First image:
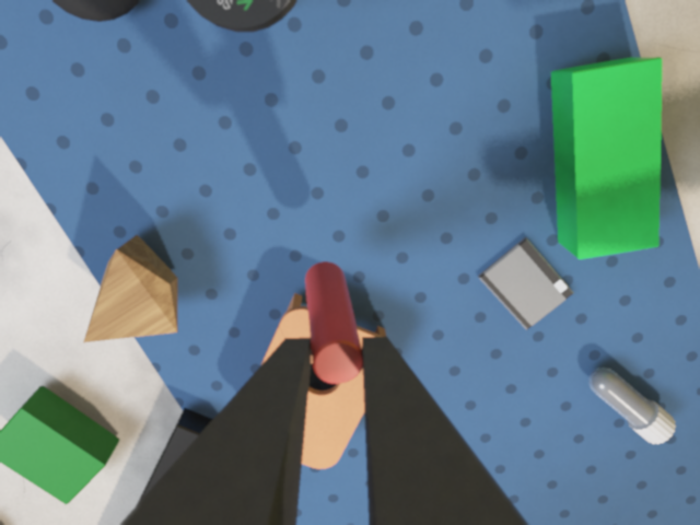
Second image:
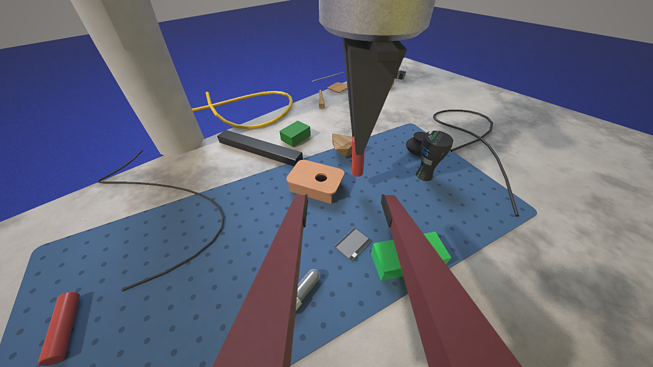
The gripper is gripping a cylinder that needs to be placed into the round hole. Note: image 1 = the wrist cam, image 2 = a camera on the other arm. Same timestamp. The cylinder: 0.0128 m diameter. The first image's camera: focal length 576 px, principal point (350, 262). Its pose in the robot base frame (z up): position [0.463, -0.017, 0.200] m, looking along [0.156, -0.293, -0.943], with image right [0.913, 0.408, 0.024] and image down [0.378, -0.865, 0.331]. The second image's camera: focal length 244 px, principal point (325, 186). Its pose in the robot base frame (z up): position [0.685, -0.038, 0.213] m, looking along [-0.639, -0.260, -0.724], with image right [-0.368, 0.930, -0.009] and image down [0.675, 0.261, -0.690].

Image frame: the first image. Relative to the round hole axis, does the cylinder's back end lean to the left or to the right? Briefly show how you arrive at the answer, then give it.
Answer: Tip at (324, 278)
30 mm back along its center line: (332, 325)
If it were straight, that would be at (323, 317)
The difference has a component of 9.8 px to the right
At about 3.63 px/mm, that's 9.8 / 3.63 = 2.7 mm
Its back end leans asin(2.7 / 30) = 5° that way, so its tip points to the left
Answer: Right
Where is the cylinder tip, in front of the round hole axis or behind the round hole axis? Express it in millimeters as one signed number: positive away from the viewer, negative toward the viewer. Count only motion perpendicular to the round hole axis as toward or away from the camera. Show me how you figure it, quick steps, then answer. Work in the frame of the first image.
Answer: The first image: tip at (324, 278), round hole at (321, 378)
The second image: tip at (357, 172), round hole at (321, 177)
Let g be the gap along the axis, d the offset away from the first image's camera, and s the offset to the right in the first image
s ≈ -0.4 mm
In the first image it looks -31.7 mm out along the axis: 0.51 g + 0.86 d = -31.7
In the second image it looks 4.1 mm out along the axis: 0.72 g + 0.03 d - 0.7 s = 4.1
Solving: g = 7.0 mm, d = -41.0 mm
Answer: -41.0
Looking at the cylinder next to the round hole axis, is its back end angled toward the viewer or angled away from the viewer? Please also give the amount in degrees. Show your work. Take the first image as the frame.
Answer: If it were straight, the cylinder would be seen about 21° from end-on
It's seen about 26° from end-on
Its back end leans 26 - 21 = 5° away from the viewer, so its tip points toward the viewer
Answer: Away, 5°
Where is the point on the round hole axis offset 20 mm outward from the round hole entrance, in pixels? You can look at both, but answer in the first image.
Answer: (320, 410)
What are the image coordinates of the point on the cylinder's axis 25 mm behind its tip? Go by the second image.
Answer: (358, 156)
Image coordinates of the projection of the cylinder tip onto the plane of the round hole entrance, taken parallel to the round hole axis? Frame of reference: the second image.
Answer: (357, 177)
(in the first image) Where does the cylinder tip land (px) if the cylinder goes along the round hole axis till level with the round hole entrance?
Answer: (325, 271)
